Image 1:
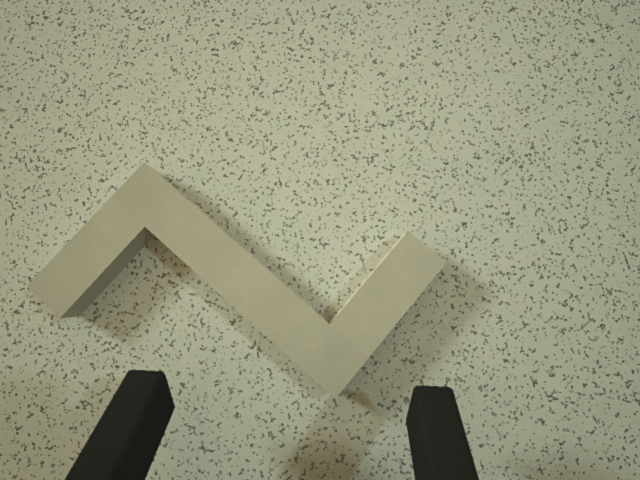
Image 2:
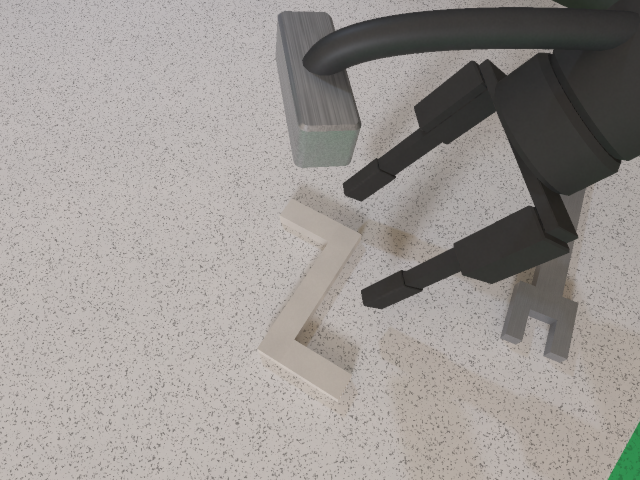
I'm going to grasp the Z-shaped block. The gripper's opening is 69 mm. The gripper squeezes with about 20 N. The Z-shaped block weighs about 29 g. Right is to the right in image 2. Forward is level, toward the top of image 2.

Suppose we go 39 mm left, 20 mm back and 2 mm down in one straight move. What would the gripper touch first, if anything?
Nothing
